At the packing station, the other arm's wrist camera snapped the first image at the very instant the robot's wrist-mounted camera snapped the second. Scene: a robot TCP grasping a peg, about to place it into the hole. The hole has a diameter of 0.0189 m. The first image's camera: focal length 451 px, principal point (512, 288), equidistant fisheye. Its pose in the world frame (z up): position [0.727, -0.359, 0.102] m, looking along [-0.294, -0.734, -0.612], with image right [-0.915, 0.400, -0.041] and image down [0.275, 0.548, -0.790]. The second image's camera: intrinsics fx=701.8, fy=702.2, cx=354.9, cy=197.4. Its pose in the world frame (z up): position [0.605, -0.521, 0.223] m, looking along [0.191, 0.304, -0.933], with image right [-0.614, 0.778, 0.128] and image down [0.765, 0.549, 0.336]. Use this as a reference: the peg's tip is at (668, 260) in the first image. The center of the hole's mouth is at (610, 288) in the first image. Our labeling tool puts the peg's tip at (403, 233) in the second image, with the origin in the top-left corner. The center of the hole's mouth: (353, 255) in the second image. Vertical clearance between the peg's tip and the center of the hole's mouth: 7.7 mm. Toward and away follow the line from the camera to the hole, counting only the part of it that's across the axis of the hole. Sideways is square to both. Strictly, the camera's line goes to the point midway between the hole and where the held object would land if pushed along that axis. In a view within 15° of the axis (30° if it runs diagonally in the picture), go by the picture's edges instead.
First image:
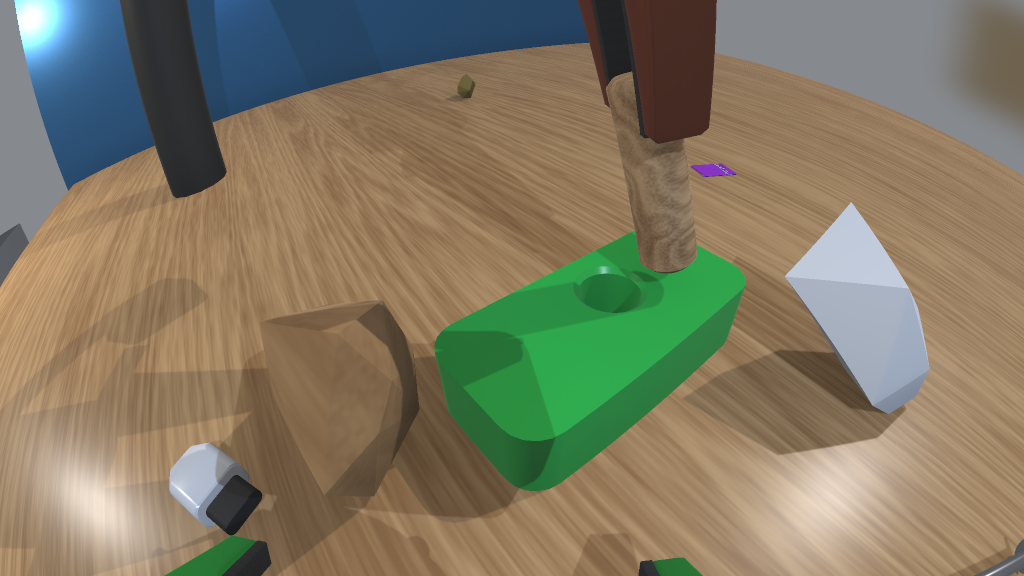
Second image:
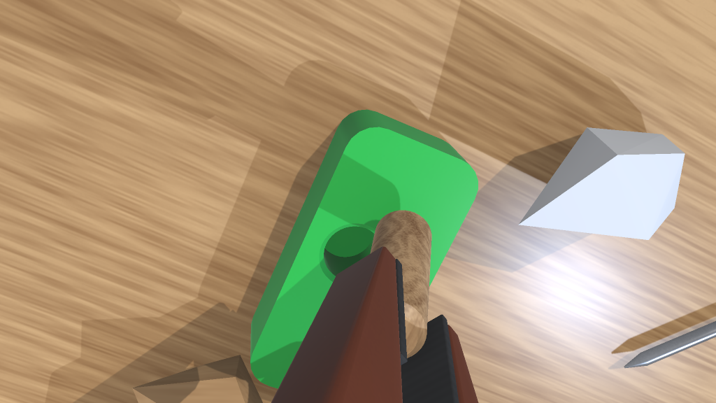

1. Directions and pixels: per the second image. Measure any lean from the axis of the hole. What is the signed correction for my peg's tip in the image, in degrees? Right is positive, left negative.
-15°
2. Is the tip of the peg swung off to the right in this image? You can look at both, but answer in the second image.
Yes.
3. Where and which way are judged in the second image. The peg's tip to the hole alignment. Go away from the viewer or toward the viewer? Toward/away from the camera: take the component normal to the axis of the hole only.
away
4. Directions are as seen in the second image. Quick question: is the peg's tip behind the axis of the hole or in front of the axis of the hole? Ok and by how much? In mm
in front, 5 mm
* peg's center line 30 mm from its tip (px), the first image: (655, 165)
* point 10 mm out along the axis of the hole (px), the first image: (613, 259)
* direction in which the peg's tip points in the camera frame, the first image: [0.29, 0.79, 0.54]
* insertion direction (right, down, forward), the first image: [0.04, 0.79, 0.61]
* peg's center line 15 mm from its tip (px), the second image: (400, 256)
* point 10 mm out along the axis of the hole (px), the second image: (358, 269)
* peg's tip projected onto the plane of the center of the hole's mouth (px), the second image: (398, 223)
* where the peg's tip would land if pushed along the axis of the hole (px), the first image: (664, 281)
